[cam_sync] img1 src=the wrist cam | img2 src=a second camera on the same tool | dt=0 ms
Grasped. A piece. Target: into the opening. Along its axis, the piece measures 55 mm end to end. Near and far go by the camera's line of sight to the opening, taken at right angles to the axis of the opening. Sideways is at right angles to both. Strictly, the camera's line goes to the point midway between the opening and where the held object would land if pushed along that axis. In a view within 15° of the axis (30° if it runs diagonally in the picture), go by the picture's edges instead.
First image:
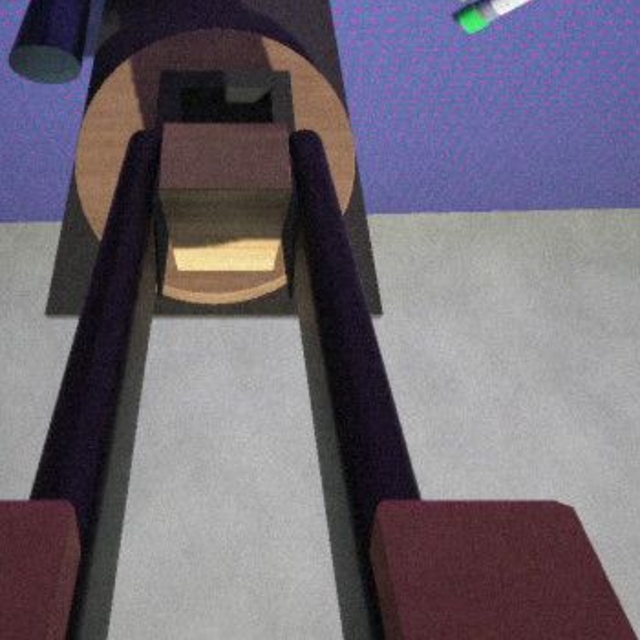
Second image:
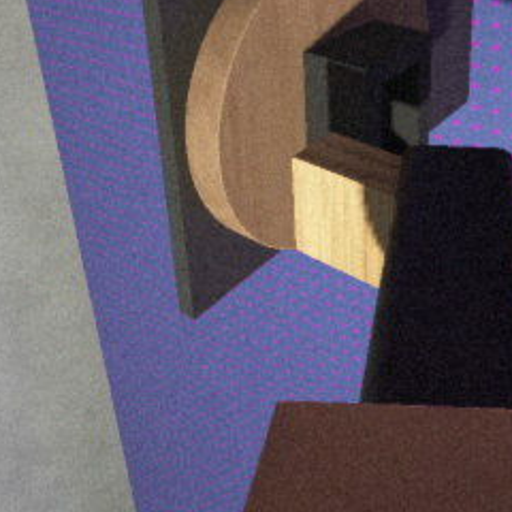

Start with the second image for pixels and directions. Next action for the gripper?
Shift the piece 23.3 mm up in the image and 30.7 mm farther from the camera. Then guide it straight in.
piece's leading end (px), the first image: (225, 243)
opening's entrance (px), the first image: (225, 114)
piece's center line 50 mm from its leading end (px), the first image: (225, 165)
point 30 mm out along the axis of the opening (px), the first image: (225, 60)
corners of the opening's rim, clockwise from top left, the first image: (179, 87), (271, 87), (274, 142), (175, 142)
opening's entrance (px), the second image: (400, 120)
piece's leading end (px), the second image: (313, 189)
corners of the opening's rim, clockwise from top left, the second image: (381, 84), (419, 61), (417, 151), (381, 181)
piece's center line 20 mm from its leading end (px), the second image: (383, 218)
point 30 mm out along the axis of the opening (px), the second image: (495, 150)
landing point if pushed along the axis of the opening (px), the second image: (307, 187)
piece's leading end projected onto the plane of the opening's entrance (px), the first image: (225, 245)
